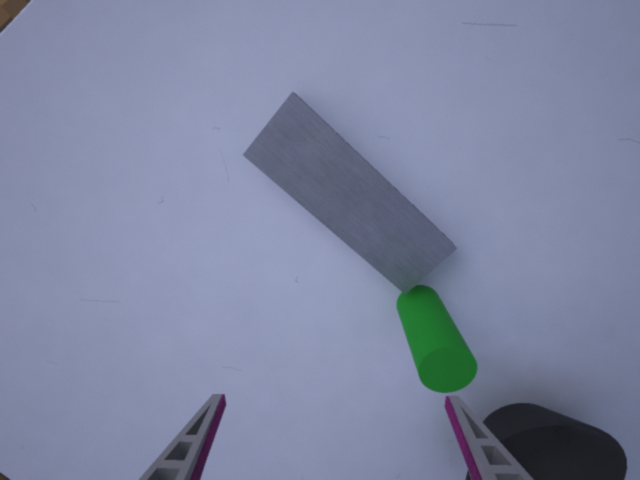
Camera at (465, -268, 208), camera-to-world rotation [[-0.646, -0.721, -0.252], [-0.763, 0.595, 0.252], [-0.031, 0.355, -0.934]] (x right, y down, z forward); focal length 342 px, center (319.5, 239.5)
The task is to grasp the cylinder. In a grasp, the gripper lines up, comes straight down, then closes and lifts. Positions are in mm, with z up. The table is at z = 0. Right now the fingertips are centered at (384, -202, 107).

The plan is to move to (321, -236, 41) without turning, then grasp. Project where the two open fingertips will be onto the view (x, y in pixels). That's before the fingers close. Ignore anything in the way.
(374, 347) and (519, 348)

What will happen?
It's held firmly, and lifts cleanly.

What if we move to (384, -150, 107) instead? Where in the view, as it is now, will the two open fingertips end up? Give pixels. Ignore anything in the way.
(140, 457) and (338, 460)

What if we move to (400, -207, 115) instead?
(195, 383) and (437, 385)

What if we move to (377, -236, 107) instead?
(303, 366) and (537, 368)

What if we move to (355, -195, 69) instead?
(276, 381) and (440, 382)

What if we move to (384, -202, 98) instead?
(232, 381) and (437, 382)

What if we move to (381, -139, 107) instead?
(130, 471) and (322, 474)

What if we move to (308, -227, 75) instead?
(383, 416) and (551, 418)

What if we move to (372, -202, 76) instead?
(262, 363) and (439, 364)
